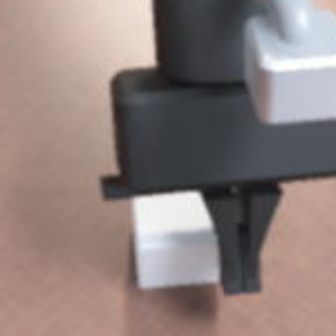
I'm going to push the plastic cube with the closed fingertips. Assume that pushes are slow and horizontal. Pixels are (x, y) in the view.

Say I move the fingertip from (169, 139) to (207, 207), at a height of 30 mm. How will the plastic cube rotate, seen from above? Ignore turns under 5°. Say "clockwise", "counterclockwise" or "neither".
clockwise
